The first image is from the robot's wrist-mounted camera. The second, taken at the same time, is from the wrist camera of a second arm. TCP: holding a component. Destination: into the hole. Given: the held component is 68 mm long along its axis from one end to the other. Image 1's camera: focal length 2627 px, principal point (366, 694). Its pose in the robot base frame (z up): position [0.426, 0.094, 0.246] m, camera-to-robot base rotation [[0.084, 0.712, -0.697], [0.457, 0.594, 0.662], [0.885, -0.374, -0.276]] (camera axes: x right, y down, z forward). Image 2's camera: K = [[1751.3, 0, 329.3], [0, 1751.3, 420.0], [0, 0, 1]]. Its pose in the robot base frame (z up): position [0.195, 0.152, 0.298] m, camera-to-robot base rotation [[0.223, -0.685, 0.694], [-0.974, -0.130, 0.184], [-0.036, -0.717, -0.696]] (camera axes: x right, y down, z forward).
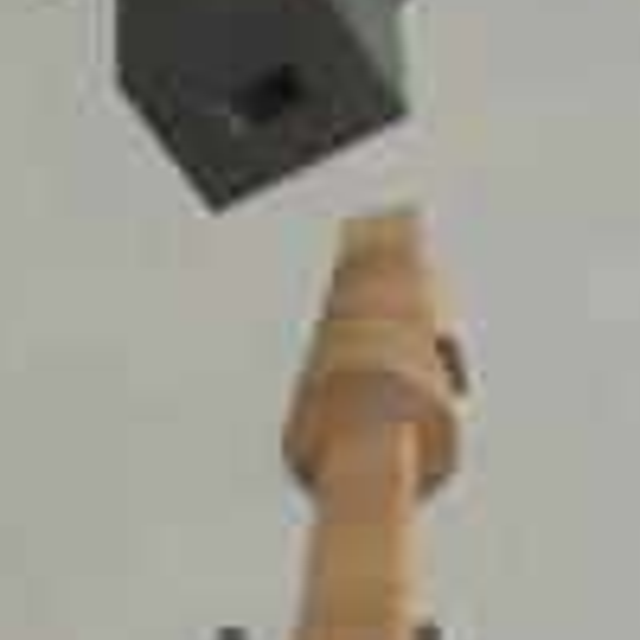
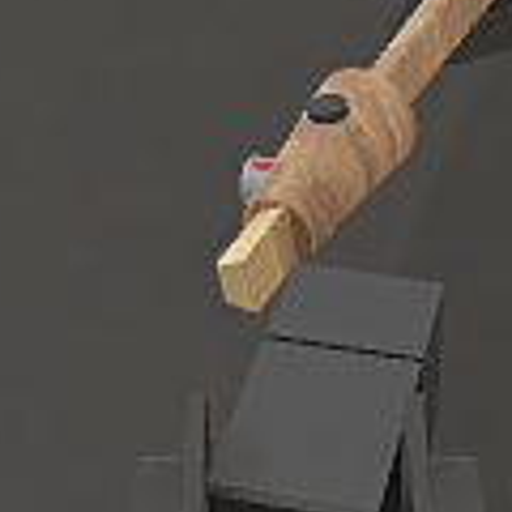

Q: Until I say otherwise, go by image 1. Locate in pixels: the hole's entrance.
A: (263, 101)

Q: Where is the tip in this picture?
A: (387, 227)

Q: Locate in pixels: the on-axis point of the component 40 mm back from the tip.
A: (357, 601)

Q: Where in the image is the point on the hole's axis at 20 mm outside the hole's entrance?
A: (274, 310)

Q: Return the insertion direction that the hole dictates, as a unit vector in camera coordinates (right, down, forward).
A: [-0.05, -0.72, 0.69]

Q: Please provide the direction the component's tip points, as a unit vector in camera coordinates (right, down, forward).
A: [0.04, -0.60, 0.80]

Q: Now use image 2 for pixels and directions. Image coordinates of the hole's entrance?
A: (366, 345)

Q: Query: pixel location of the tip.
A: (235, 285)

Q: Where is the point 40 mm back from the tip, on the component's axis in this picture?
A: (427, 39)

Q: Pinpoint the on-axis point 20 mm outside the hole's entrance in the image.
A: (416, 194)

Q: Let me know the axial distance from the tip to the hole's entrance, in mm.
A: 1.9 mm

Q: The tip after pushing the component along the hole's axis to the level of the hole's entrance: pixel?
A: (229, 300)

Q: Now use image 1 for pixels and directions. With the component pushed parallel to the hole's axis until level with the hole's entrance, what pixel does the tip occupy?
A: (385, 209)

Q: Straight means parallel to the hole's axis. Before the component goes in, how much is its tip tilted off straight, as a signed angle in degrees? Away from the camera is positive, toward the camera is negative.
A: +10°

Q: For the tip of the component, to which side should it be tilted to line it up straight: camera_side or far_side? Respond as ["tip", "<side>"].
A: ["tip", "camera_side"]

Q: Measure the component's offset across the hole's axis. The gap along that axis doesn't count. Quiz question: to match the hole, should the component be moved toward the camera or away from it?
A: Toward it

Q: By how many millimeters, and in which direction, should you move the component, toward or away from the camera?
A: 8.5 mm toward the camera

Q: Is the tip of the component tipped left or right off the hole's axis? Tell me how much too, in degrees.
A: Right, 5 degrees

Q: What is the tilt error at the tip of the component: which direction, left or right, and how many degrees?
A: Right, 5°

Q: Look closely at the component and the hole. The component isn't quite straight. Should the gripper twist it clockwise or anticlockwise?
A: anticlockwise

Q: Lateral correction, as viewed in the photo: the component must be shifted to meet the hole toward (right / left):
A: Left

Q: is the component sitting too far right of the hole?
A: yes
